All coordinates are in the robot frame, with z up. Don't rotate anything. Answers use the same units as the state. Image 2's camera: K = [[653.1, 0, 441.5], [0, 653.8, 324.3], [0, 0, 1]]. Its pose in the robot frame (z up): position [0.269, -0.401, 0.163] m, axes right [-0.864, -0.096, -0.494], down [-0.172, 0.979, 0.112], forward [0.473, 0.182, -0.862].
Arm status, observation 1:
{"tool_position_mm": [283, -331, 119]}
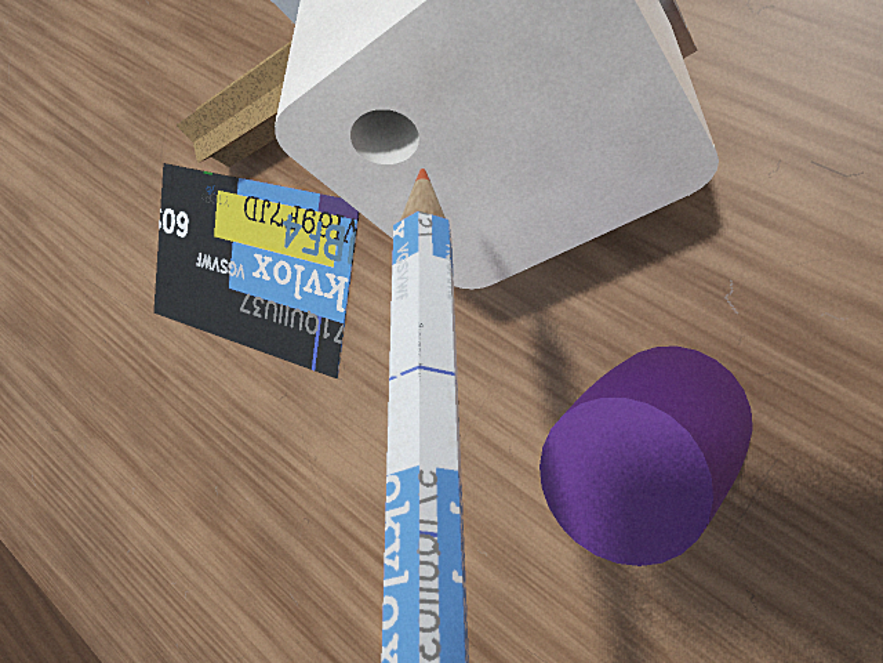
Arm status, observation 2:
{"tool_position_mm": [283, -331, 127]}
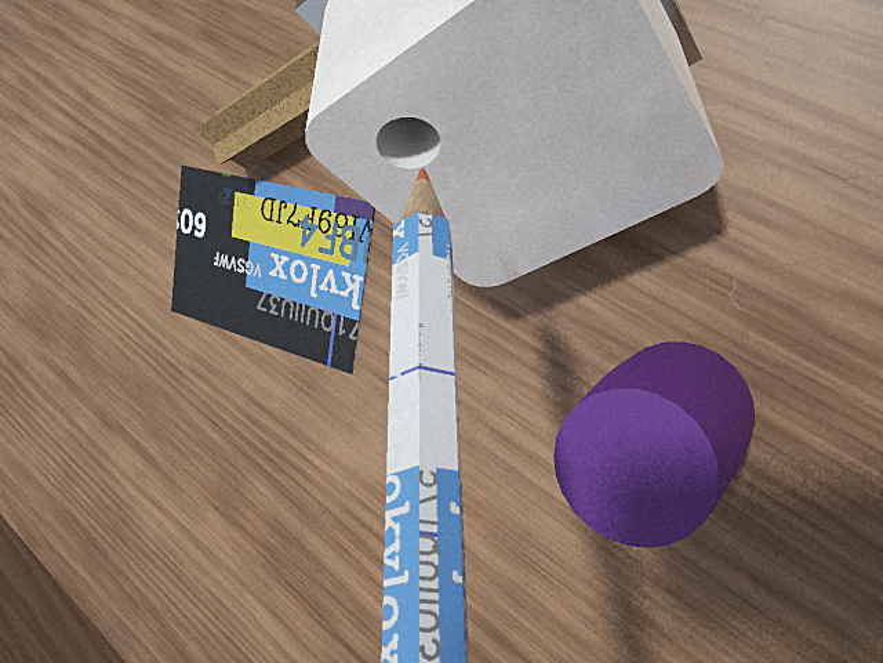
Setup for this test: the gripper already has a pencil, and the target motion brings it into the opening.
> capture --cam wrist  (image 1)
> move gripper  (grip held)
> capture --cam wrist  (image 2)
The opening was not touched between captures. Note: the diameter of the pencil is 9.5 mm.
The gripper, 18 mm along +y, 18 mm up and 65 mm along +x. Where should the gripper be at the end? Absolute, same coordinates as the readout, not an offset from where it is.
[348, -313, 145]
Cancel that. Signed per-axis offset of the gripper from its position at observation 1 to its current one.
[0, 0, 8]
